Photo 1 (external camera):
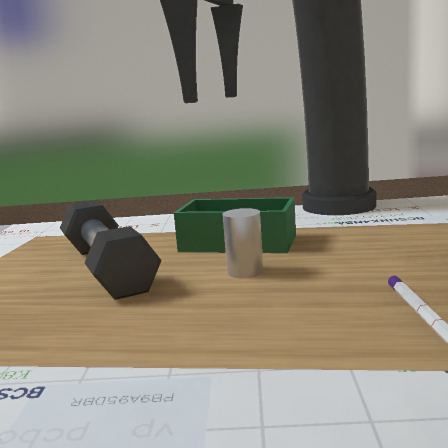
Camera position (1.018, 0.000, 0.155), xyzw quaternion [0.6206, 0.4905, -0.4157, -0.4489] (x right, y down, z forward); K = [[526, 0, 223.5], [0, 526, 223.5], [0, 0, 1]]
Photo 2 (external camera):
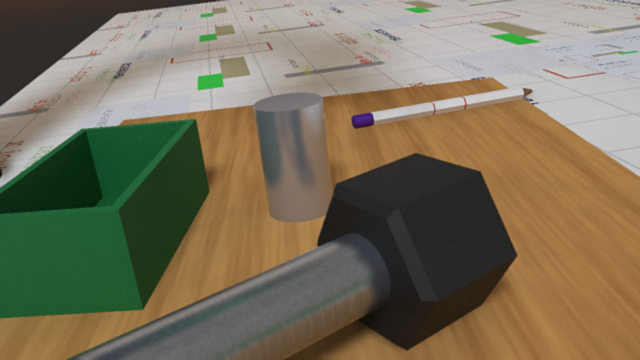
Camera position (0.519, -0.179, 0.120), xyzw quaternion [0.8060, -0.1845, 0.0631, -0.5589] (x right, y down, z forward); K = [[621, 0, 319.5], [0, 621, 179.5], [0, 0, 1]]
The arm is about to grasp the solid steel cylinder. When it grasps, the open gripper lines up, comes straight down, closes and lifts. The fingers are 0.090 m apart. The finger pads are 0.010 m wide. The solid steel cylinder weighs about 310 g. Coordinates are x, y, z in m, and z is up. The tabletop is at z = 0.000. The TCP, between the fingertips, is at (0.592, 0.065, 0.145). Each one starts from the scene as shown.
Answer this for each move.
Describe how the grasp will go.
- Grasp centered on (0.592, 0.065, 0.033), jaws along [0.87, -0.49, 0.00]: It slips out as the fingers close.
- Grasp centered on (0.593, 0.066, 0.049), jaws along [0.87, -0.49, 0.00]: It slips out as the fingers close.
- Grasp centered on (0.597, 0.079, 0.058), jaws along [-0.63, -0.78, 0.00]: The fingers miss it, and close on air.
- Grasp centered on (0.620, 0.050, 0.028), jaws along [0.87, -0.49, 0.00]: A finger catches its edge, and pushes it aside.
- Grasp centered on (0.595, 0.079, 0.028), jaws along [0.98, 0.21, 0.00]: It's held firmly, and lifts cleanly.
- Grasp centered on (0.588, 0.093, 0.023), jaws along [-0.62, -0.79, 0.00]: It slips out as the fingers close.
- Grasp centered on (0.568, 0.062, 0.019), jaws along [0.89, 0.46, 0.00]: A finger hits the solid steel cylinder on the way in.
